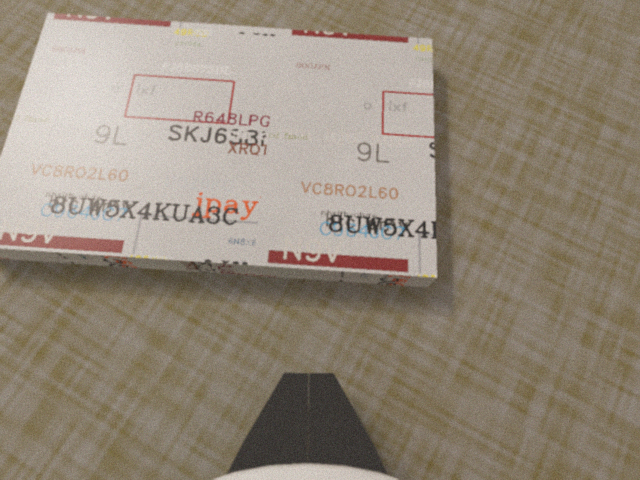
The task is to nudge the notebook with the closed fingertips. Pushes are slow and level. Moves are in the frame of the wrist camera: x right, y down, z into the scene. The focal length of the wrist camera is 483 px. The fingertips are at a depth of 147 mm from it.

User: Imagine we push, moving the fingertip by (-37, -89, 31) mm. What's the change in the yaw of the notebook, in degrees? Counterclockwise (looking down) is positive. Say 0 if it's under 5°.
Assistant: 0
